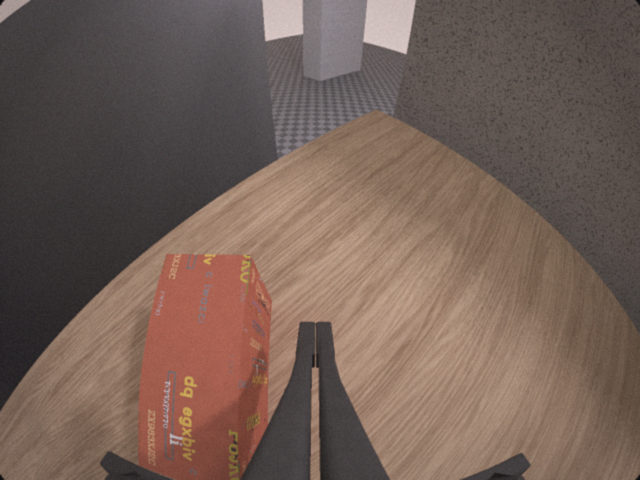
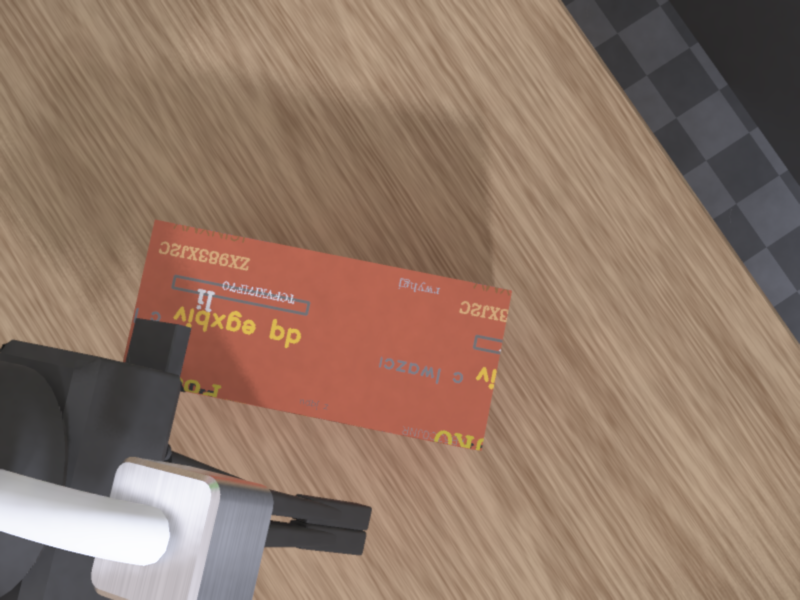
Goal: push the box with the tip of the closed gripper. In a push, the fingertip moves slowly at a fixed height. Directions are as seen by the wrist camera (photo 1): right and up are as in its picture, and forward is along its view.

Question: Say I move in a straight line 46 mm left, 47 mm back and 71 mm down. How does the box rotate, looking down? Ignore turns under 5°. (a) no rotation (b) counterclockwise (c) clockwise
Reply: c
